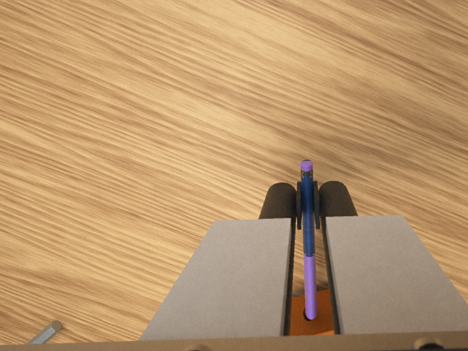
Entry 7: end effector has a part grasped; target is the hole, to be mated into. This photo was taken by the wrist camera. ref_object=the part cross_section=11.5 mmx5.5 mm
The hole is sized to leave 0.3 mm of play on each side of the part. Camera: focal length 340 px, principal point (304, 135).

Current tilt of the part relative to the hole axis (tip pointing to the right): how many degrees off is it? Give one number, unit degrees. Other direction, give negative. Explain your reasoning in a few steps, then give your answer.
Tip at (311, 312)
50 mm back along its center line: (308, 210)
If it were straight, that would be at (280, 214)
The difference has a component of 27.1 px to the right
At about 2.26 px/mm, that's 27.1 / 2.26 = 12.0 mm
Its rear end leans asin(12.0 / 50) = 14° that way, so its tip points to the left
Final answer: -14

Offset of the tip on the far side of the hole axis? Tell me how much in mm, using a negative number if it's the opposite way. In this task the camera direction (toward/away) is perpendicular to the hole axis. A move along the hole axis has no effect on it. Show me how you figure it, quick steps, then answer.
Tip at (311, 312), hole at (309, 312)
Gap along the axis ≈ 2.4 mm
Pushed straight in, it lands at (312, 316)
Its miss has a component of 5.3 px nearer to the camera
Scale that way ≈ 1.38 px/mm
Offset = 5.3 / 1.38 = 3.8 mm
Final answer: -3.8

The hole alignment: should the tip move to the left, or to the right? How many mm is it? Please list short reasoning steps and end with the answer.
Tip at (311, 312), hole at (309, 312)
Gap along the axis ≈ 2.4 mm
Pushed straight in, it lands at (312, 316)
Its miss has a component of 2.1 px to the right
Scale that way ≈ 2.13 px/mm
Offset = 2.1 / 2.13 = 1.0 mm
Final answer: 1.0 mm left

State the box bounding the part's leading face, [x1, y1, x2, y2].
[306, 305, 315, 319]

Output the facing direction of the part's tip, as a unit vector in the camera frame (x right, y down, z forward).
[0.03, 0.99, 0.16]
